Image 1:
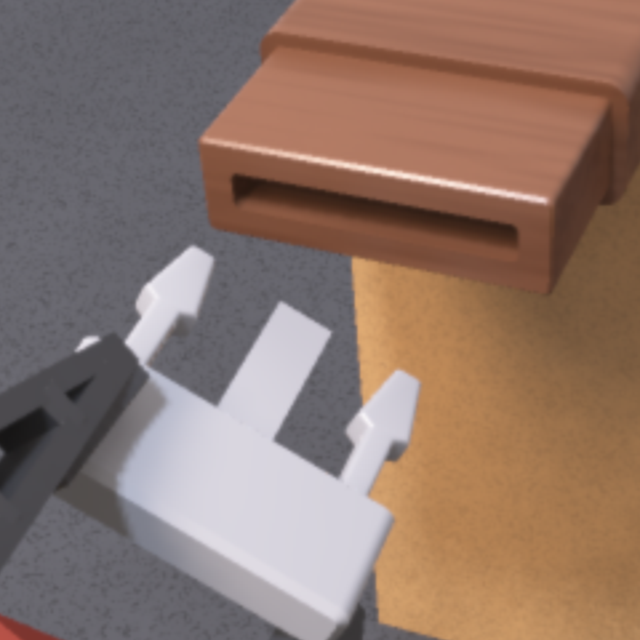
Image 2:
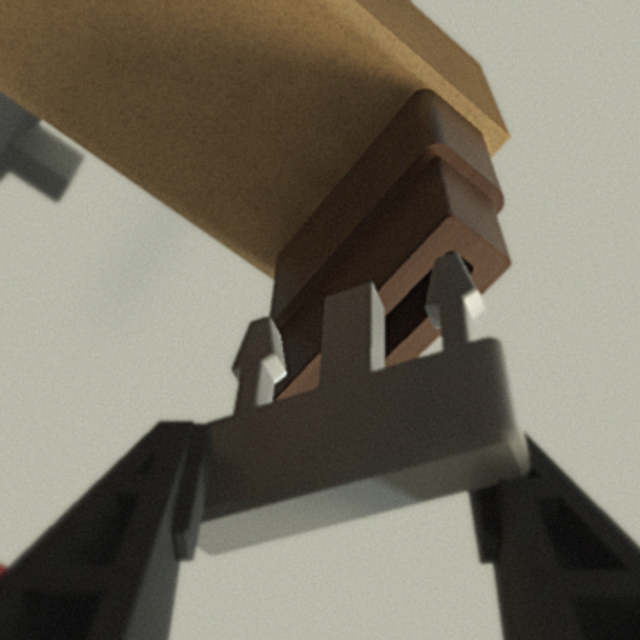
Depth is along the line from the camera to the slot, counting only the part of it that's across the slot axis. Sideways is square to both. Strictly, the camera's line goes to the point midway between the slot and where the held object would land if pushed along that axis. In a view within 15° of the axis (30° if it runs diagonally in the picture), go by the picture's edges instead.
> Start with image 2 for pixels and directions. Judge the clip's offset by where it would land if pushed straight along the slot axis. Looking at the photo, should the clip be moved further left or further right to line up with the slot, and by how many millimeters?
Further right, 4.1 mm
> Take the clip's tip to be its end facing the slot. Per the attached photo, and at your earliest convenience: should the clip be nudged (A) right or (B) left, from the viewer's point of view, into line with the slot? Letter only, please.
A
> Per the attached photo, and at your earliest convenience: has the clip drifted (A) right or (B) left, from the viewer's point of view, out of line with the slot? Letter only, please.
B
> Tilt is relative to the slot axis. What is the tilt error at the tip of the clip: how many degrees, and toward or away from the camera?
4° toward the camera
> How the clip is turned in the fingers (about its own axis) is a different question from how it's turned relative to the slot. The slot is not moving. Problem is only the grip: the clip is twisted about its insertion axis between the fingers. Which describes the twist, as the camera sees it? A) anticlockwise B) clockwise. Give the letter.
A
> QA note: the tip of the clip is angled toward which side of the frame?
Right
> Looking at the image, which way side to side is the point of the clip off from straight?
Right
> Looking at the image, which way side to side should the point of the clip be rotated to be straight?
Left
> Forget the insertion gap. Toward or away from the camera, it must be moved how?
Away from the camera
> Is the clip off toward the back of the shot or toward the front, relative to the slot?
Toward the front
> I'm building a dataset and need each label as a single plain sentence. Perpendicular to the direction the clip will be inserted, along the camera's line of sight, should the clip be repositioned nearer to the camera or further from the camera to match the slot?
It should be repositioned further from the camera.
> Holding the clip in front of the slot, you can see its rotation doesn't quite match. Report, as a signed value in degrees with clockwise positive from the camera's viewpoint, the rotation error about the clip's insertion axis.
+29 degrees
